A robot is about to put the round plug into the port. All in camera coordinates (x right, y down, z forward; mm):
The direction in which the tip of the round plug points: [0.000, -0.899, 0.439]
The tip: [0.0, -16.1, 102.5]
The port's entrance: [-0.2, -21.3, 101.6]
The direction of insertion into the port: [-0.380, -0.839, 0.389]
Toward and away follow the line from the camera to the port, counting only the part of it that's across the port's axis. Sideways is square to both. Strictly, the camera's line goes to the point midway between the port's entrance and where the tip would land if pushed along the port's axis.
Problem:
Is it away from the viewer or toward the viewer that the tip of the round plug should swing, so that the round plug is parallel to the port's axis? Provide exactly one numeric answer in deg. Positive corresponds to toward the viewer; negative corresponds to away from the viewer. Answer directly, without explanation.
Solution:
7
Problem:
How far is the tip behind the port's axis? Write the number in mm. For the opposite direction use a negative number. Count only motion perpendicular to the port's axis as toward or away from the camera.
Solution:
2.5
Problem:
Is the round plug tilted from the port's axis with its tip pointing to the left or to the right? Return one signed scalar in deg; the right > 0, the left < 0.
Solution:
21
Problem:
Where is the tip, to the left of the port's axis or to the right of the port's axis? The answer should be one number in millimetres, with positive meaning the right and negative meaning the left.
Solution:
-2.3
